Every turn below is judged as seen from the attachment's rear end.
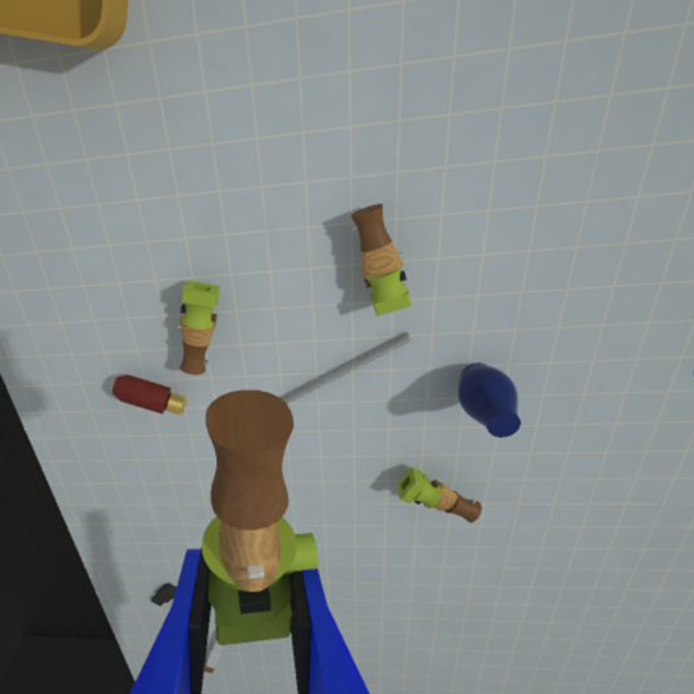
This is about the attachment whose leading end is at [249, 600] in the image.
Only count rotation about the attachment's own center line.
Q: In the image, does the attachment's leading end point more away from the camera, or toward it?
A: Away
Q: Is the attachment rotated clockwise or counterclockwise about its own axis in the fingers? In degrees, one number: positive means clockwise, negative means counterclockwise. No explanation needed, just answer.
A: -7
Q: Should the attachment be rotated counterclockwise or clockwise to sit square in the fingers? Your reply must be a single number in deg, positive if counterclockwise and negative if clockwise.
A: -7
